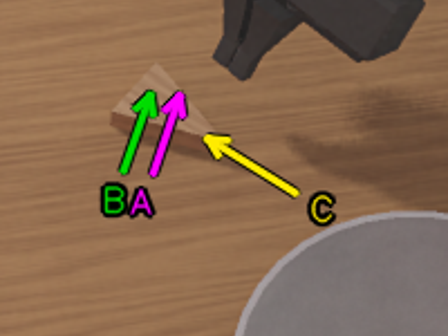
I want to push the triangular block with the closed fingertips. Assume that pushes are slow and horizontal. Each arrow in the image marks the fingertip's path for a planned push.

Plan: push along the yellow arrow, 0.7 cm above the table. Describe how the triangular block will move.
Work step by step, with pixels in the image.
The push goes from (295, 193) to (208, 138).
In the image, it goes mostly left.
The center of mass is at (162, 111).
The push's line passes through the center of mass.
Pushing left, through the center of mass, slides it with almost no turn.
Answer: It slides along with almost no turn.
